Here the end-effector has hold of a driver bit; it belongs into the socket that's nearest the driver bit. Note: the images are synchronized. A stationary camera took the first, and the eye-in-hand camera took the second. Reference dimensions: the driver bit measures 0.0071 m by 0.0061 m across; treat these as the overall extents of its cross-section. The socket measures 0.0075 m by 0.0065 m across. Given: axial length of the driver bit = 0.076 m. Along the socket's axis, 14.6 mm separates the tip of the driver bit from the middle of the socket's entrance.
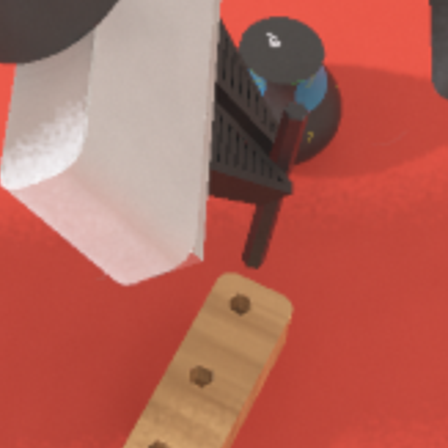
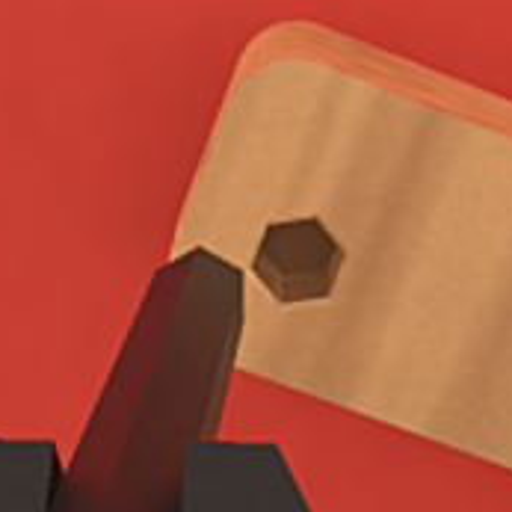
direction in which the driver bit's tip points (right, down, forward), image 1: [-0.03, 0.67, 0.74]
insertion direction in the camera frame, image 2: [-0.03, -0.35, 0.94]
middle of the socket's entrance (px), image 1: (240,303)

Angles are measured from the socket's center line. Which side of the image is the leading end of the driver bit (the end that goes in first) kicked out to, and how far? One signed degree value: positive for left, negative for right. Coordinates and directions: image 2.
-2°

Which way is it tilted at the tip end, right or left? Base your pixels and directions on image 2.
right
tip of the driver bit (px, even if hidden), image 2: (201,293)
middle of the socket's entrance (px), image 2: (297,262)
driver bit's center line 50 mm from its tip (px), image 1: (280,164)
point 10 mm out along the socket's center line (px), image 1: (243,286)
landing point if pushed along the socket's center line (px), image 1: (247,285)
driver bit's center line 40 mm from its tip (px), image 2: (138,478)

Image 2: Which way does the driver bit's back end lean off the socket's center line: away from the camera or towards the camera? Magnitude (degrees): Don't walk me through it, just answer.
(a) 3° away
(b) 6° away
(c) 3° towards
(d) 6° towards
c

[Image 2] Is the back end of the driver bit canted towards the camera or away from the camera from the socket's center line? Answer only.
towards
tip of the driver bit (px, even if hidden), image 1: (252,260)

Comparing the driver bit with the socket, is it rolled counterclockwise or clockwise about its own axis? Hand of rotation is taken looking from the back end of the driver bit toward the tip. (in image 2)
counterclockwise
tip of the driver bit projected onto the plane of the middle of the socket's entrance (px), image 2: (211,239)

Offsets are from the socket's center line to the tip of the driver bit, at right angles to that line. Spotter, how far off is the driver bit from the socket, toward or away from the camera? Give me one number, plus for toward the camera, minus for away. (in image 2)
+1 mm
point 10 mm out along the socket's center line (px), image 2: (296,300)
